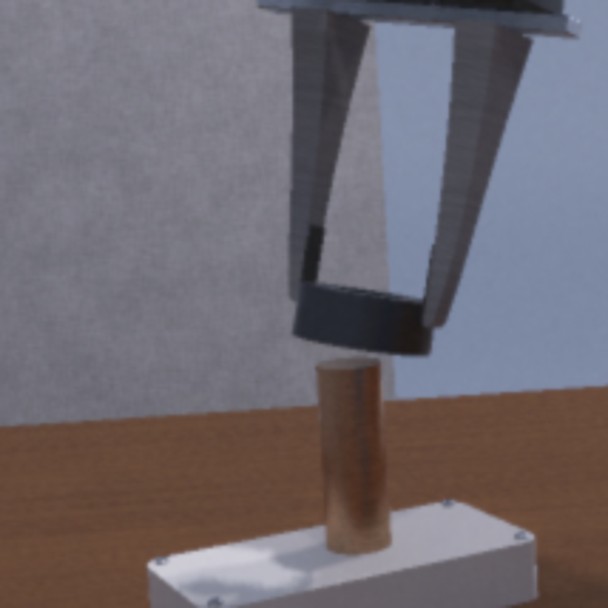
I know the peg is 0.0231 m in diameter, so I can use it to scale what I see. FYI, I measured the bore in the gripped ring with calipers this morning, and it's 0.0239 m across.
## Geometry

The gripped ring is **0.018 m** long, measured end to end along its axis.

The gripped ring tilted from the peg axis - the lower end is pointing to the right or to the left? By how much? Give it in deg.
left, 12.3°
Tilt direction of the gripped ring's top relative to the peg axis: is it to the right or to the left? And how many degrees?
right, 12.3°
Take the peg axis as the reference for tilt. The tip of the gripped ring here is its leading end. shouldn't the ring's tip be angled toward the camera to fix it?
no
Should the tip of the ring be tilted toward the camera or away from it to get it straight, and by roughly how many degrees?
Away from the camera, 4.9°
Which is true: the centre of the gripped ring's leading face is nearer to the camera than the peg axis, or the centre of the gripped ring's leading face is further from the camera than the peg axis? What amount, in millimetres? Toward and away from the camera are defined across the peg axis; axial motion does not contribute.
Can't tell exactly from this view: probably between 10.0 mm nearer and 13.0 mm further. I'd look again from closer, or from another side.
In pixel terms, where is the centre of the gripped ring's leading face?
[360, 345]
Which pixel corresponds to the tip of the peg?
[348, 363]
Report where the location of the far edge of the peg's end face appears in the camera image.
[348, 357]
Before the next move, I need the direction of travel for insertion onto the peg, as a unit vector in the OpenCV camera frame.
[0.05, 1.00, 0.04]
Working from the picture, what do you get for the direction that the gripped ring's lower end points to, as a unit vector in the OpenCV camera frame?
[-0.15, 0.99, -0.06]
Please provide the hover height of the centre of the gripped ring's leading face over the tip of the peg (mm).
6.6 mm
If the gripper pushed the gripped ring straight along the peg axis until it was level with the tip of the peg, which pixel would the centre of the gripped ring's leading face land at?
[361, 363]
